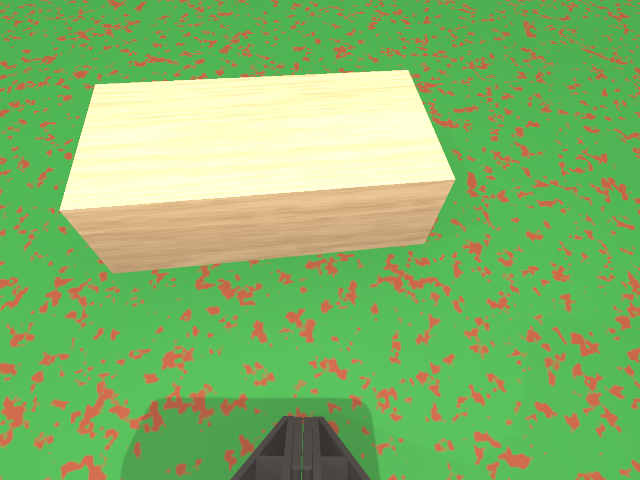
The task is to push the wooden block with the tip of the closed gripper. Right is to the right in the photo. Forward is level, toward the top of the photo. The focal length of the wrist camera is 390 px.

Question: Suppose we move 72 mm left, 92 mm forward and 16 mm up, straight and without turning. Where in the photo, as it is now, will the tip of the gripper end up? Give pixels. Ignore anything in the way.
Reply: (92, 118)

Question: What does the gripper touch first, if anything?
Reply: The wooden block

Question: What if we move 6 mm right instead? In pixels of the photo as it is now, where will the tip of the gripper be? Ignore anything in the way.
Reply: (327, 434)

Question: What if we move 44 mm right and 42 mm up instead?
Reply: (581, 401)

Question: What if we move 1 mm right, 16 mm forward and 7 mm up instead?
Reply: (308, 360)
